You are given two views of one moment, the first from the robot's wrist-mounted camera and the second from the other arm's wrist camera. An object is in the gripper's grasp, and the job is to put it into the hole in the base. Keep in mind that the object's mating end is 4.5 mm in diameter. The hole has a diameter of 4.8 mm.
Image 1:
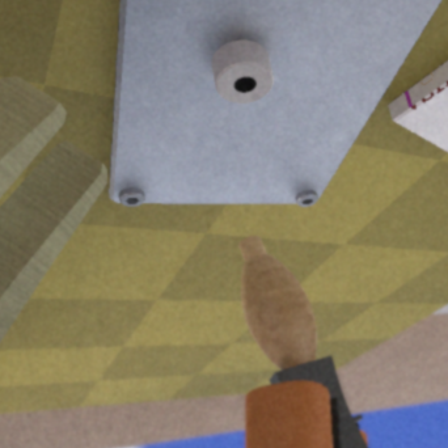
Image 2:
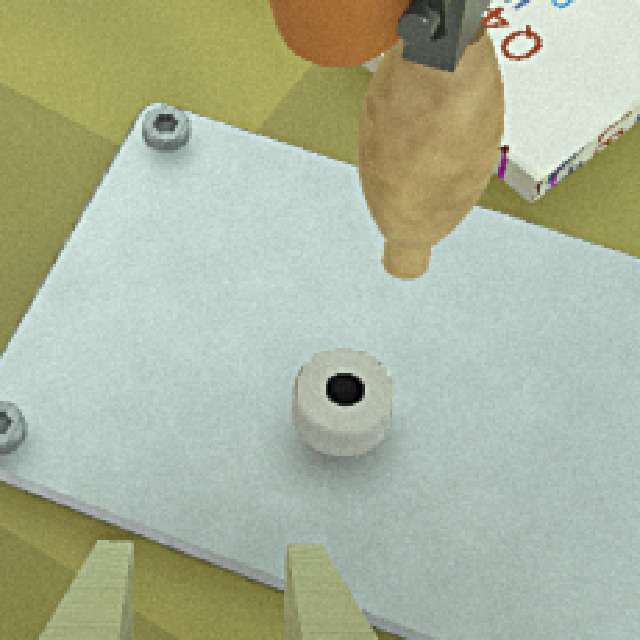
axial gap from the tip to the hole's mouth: 33.4 mm
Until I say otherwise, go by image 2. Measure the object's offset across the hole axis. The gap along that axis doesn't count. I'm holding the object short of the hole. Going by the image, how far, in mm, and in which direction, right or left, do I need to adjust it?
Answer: 3.8 mm, left
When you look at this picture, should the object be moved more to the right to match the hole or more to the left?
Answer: left
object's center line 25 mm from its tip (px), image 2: (445, 46)
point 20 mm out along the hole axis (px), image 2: (360, 295)
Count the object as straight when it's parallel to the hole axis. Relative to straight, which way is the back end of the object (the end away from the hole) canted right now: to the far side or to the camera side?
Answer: Far side
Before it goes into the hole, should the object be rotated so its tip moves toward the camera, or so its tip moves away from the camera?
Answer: It should be rotated so its tip moves away from the camera.
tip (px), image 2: (404, 264)
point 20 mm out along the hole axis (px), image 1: (262, 168)
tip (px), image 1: (249, 241)
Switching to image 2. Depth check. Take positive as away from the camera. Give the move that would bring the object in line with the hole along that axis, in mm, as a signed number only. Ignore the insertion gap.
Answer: +4.7
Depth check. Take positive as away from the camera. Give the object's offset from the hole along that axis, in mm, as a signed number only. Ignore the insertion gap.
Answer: -4.7
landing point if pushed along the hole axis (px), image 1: (222, 98)
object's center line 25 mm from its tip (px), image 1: (296, 357)
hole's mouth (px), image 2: (344, 389)
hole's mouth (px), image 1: (245, 84)
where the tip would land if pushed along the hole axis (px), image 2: (370, 429)
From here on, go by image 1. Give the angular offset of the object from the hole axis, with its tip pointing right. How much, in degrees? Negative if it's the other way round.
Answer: -10
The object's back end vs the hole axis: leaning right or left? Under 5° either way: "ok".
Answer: right
